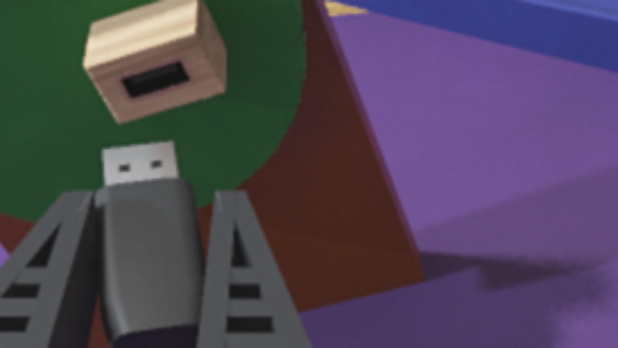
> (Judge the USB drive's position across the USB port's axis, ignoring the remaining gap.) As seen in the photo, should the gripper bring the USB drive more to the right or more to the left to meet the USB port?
It should bring it more to the right.
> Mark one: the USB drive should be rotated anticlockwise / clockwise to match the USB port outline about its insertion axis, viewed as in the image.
anticlockwise
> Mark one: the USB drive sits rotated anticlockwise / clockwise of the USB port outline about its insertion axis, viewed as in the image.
clockwise
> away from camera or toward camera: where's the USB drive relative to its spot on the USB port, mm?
toward camera, 3 mm
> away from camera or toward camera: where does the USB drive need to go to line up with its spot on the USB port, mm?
away from camera, 3 mm
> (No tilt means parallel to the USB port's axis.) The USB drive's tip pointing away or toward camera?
away
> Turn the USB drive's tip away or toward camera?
toward
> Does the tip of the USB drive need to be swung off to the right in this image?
Yes.
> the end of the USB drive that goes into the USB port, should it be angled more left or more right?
right
